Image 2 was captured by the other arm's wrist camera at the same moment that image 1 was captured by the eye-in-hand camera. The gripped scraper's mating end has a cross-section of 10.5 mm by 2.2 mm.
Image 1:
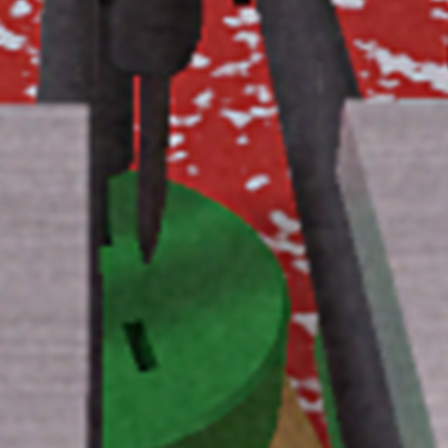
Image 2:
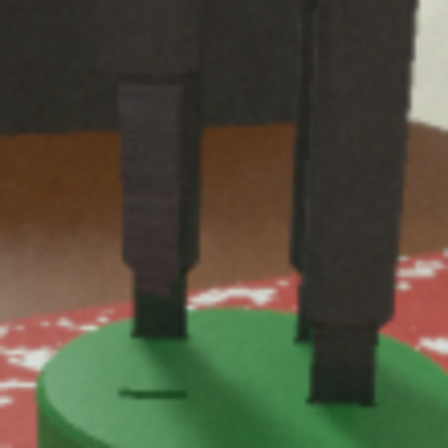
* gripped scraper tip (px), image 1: [150, 252]
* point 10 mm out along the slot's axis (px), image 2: [153, 339]

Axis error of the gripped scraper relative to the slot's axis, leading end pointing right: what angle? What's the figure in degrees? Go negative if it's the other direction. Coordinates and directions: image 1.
-1
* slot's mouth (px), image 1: [140, 345]
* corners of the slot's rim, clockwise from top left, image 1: [121, 323], [142, 320], [160, 369], [138, 372]

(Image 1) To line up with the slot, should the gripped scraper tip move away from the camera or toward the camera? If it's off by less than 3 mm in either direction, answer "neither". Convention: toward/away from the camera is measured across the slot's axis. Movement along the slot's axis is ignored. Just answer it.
neither

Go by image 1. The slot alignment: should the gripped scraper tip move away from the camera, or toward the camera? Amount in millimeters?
toward, 1 mm
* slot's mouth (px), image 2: [152, 394]
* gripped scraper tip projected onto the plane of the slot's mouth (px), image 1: [148, 343]
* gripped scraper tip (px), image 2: [155, 294]
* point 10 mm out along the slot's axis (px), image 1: [141, 298]
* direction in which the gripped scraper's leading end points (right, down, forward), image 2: [0.03, 0.96, 0.27]

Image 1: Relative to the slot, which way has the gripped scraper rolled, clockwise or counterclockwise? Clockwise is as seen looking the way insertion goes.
clockwise

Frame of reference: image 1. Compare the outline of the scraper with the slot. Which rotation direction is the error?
Clockwise
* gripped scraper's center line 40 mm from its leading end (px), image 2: [149, 47]
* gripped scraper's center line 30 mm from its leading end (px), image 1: [155, 85]
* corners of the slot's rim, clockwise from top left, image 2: [119, 389], [187, 392], [186, 400], [117, 397]

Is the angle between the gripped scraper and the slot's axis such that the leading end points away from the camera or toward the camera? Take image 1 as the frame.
away
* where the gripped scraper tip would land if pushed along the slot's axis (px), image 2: [153, 398]
